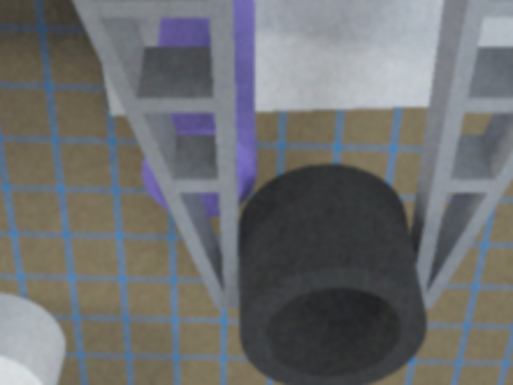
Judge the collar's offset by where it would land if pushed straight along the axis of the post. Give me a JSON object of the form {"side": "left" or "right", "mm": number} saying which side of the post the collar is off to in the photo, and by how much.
{"side": "right", "mm": 19.0}

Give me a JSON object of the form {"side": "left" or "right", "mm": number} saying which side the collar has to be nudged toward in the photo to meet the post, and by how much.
{"side": "left", "mm": 19.0}

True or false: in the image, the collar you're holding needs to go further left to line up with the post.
True

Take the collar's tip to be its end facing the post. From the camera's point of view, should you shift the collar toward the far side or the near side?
The near side

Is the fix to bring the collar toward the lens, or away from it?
Toward the lens, 6.0 mm.

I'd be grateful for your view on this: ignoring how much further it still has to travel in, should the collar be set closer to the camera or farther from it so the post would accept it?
closer
